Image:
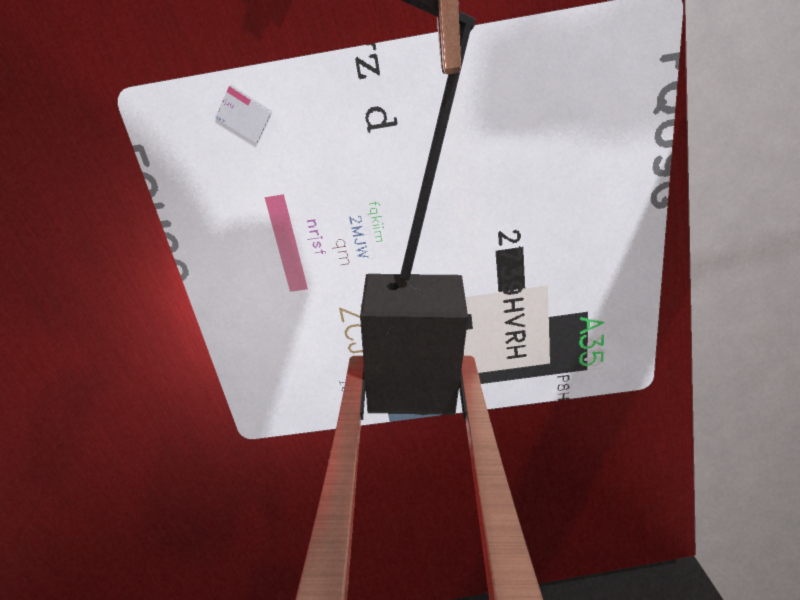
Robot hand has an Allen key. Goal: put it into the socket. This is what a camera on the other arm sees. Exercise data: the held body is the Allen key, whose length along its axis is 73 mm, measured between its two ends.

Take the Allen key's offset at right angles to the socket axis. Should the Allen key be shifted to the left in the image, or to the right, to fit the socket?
It should be shifted to the left.
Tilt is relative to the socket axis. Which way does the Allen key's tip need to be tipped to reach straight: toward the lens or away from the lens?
Away from the lens, by 25°.
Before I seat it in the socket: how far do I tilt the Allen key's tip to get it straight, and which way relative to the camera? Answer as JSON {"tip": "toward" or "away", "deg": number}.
{"tip": "away", "deg": 25}
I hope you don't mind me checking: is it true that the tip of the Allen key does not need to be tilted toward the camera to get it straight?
Yes
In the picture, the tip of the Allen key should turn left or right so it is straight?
right
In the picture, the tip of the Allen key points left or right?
left
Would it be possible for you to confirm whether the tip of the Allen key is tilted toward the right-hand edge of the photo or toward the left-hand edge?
It is tilted toward the left-hand edge.
